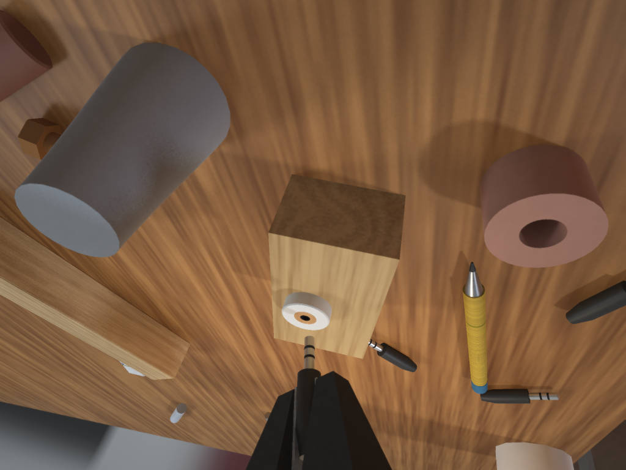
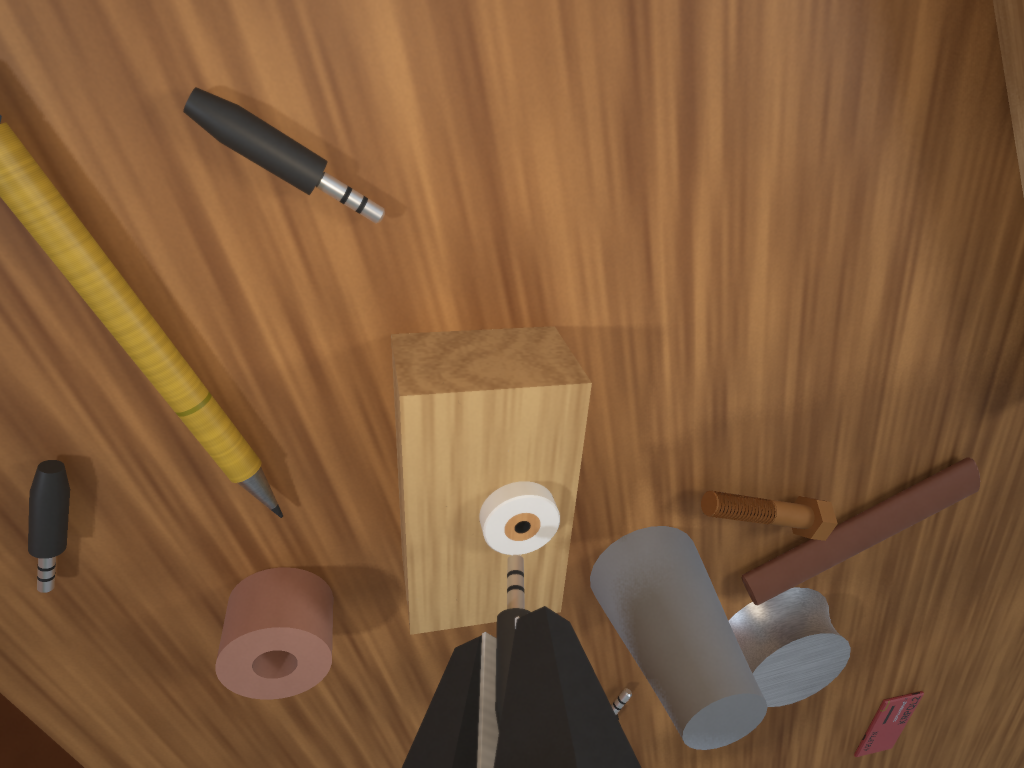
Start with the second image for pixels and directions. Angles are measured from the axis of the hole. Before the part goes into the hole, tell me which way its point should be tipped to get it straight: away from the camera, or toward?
Away
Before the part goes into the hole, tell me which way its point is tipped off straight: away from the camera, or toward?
Toward
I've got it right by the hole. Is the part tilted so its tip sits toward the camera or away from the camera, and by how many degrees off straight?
Tip toward the camera, 5.9°
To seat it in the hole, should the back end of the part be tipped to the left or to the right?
right
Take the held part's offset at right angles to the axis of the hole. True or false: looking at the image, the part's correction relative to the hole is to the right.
True
